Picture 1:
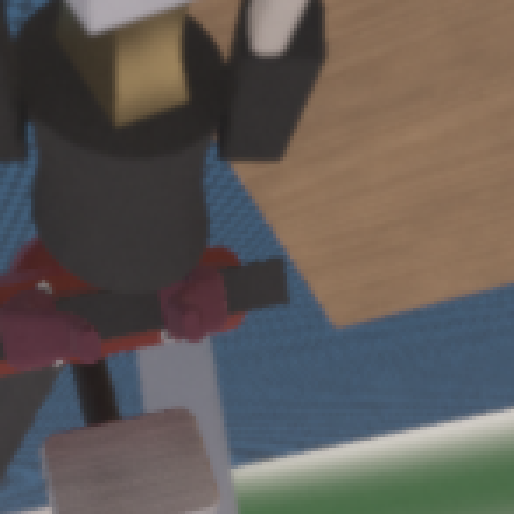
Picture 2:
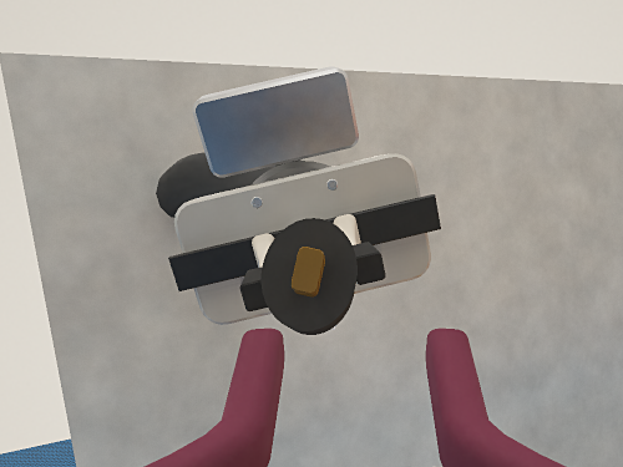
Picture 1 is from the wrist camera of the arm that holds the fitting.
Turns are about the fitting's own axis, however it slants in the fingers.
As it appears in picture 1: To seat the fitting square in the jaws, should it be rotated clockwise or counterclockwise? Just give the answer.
clockwise
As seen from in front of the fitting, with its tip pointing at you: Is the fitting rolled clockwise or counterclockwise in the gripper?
clockwise
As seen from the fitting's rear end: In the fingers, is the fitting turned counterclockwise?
yes
